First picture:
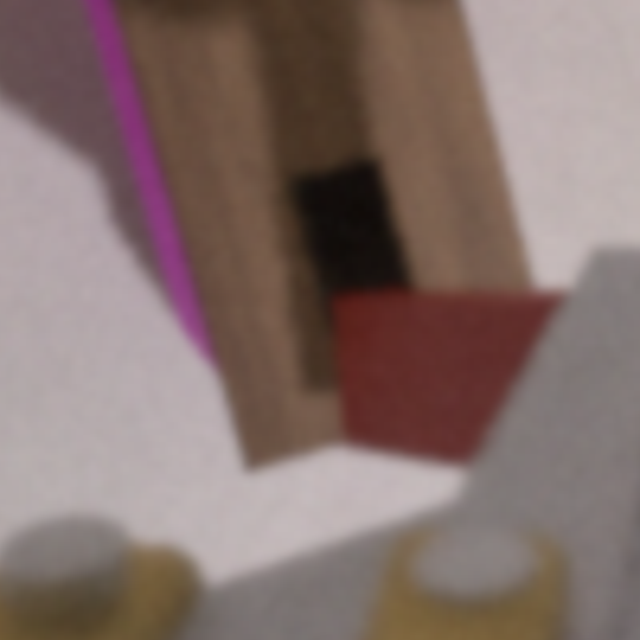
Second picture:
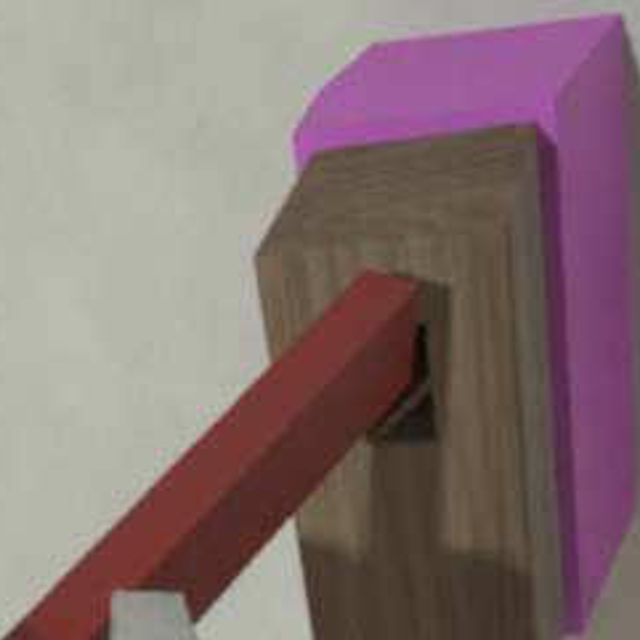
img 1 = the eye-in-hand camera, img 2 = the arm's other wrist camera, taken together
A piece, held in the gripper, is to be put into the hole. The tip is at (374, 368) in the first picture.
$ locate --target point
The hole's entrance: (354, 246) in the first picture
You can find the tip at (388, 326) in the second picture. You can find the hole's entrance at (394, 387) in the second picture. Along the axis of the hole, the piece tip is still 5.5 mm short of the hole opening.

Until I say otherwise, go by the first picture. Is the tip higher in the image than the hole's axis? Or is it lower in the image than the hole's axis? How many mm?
10 mm lower
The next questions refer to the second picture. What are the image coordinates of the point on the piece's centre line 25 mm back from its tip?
(272, 451)
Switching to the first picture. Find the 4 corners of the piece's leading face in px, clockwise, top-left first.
(333, 297), (405, 290), (414, 438), (341, 448)
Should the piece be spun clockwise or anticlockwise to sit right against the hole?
anticlockwise
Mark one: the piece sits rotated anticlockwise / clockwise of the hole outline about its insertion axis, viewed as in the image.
clockwise
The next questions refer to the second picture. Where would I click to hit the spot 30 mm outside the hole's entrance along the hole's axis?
(354, 512)
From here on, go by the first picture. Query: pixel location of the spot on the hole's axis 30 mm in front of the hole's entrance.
(373, 325)
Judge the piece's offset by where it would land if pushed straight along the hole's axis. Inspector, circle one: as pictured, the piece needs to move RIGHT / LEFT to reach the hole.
Left
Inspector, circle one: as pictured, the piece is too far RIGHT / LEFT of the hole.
Right
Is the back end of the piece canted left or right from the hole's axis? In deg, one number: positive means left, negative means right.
-18.2
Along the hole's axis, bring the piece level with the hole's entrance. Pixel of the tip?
(370, 352)
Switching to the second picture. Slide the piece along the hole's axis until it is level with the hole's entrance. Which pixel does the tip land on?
(394, 307)
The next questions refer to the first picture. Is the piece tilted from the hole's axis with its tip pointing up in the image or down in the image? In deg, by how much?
10.6° down
